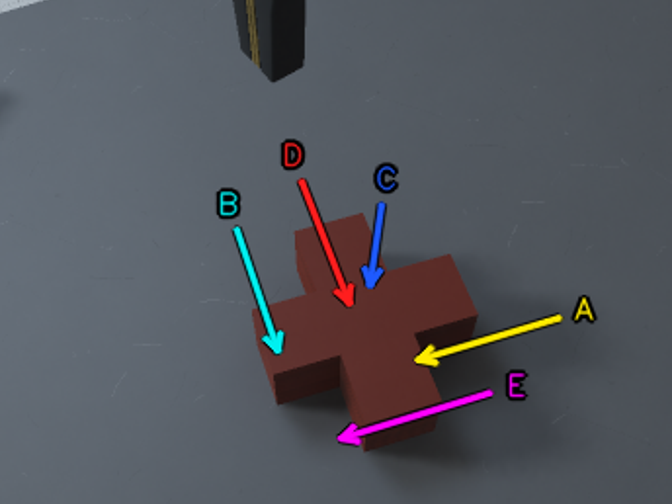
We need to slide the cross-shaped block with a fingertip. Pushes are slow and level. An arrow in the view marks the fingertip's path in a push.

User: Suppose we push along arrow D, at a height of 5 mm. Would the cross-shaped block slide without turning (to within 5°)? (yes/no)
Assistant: yes
